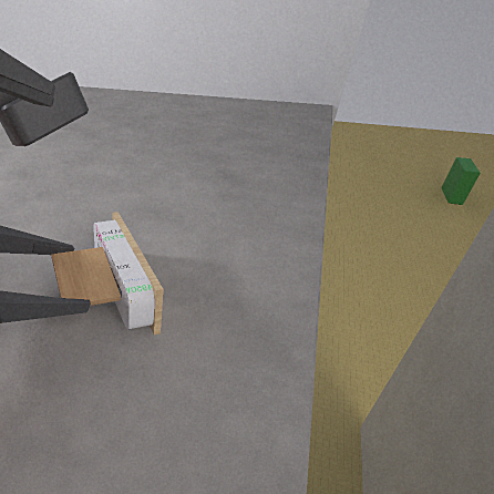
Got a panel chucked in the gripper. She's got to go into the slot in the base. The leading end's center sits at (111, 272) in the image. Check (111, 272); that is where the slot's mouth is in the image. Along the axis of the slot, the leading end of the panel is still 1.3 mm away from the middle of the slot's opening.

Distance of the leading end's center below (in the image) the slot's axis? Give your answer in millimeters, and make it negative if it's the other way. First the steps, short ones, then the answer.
Leading end at (111, 272), slot at (111, 272)
Gap along the axis ≈ 1.3 mm
Pushed straight in, it lands at (113, 271)
Its miss has a component of 0.9 px up in the image
Scale that way ≈ 1.27 px/mm
Offset = 0.9 / 1.27 = 0.7 mm
Final answer: -0.7
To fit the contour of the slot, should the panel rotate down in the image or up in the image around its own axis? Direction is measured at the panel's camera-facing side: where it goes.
Up
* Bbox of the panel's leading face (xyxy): [102, 246, 121, 300]
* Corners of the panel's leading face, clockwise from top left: (102, 246), (121, 296), (120, 300), (102, 250)
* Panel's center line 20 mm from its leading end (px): (86, 276)
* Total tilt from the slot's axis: 0°
